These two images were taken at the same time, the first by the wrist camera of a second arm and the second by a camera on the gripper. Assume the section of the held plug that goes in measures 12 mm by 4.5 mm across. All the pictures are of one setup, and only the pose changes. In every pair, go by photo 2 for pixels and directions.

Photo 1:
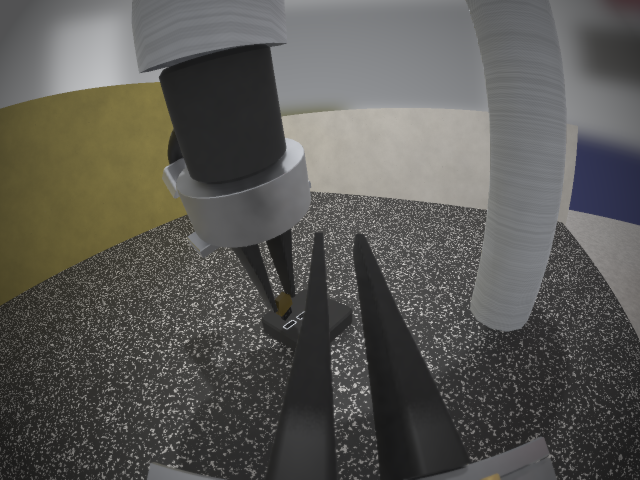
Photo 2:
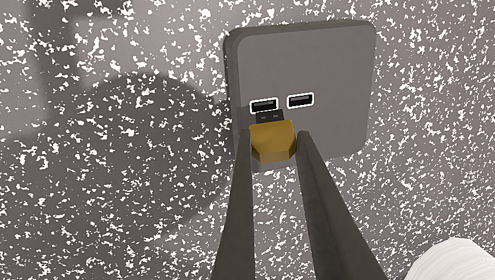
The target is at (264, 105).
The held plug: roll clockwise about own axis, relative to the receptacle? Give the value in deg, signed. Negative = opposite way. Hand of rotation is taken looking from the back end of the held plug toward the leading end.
-7
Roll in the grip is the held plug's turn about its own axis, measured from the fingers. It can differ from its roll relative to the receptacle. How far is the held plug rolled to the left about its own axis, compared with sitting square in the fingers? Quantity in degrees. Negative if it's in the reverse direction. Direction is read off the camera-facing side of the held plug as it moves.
+11
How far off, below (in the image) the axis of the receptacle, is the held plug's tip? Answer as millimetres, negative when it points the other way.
0
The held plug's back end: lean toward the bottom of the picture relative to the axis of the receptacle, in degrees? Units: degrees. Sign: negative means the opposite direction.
+11
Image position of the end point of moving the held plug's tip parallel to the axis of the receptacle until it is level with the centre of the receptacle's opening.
(260, 106)
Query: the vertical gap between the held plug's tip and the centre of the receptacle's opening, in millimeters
13 mm

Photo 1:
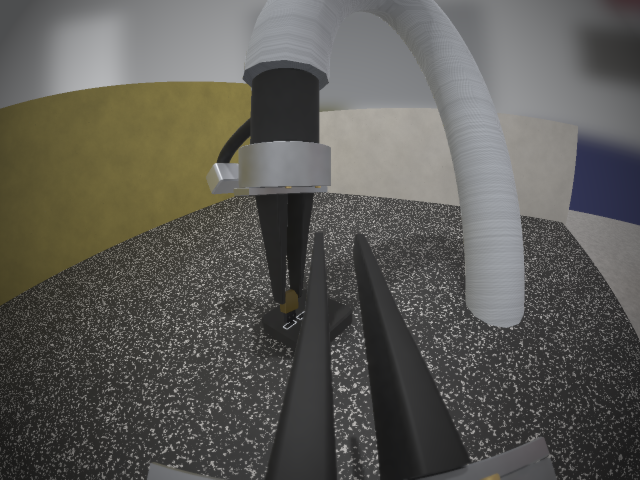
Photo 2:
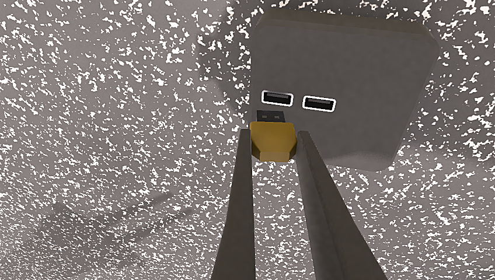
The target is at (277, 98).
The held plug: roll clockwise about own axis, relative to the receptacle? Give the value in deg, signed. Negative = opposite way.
0
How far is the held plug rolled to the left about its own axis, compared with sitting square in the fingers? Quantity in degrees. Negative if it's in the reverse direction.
0
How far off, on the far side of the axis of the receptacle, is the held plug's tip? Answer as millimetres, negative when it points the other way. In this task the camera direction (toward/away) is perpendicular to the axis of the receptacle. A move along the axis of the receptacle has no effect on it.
+4
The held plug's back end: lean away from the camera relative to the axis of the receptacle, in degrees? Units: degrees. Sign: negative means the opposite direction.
-6
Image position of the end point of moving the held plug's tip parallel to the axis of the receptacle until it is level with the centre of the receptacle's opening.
(271, 104)
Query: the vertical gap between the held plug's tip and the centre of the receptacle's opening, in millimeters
8 mm

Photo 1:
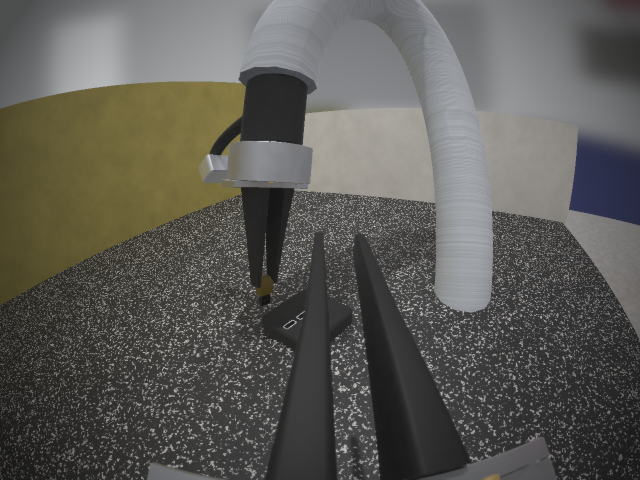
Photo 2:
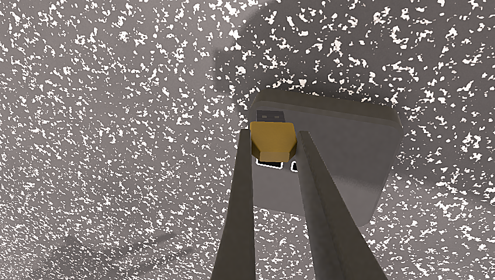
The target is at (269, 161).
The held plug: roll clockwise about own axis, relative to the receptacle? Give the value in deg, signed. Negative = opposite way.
-1
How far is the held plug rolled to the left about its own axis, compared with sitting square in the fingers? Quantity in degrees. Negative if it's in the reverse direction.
0
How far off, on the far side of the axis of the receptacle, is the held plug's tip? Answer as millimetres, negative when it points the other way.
-34
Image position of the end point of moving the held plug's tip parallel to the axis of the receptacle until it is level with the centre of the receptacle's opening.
(273, 103)
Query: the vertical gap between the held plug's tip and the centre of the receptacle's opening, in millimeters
11 mm

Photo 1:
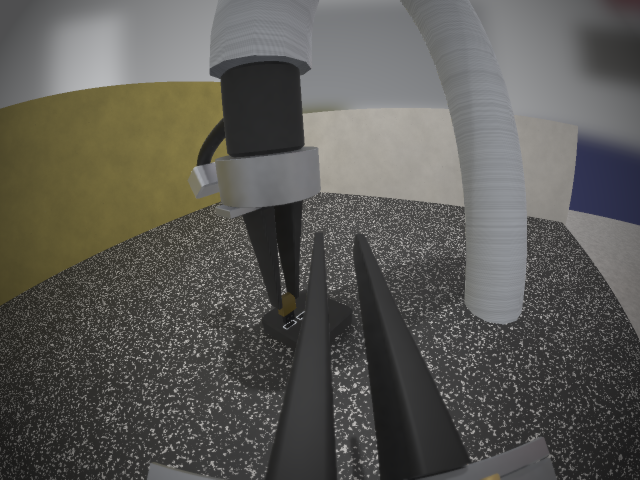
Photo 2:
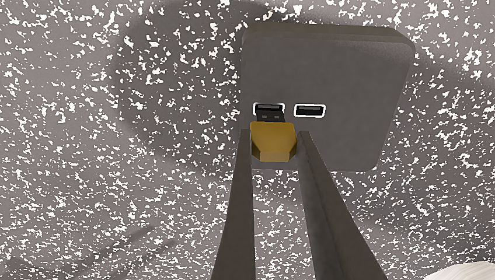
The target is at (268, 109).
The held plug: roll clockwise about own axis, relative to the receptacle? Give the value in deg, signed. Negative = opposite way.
0
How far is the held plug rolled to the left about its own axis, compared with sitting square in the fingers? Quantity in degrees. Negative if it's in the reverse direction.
0
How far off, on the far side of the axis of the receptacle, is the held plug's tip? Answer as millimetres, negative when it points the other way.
0
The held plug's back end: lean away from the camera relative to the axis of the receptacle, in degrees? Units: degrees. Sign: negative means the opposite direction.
0
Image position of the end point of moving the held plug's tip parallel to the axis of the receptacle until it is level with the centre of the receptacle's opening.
(268, 109)
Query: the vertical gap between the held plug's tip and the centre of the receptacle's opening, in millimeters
5 mm

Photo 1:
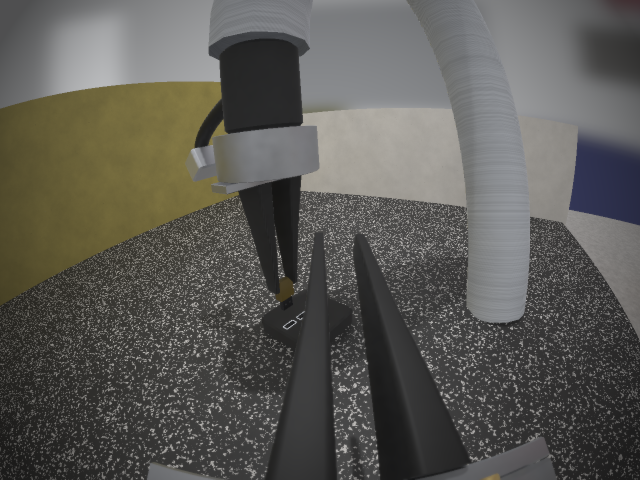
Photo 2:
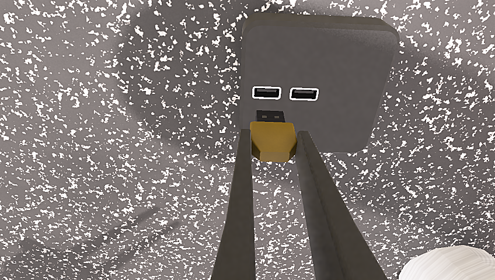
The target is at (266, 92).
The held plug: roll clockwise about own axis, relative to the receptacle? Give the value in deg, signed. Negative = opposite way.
0
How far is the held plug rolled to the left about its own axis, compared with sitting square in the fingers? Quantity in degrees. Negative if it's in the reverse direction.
0
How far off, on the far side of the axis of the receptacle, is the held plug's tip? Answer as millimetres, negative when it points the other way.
0
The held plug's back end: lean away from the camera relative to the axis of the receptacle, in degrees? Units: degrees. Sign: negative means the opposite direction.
0
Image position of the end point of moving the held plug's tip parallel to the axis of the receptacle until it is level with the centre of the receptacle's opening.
(266, 92)
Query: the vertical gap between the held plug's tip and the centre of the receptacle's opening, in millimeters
22 mm
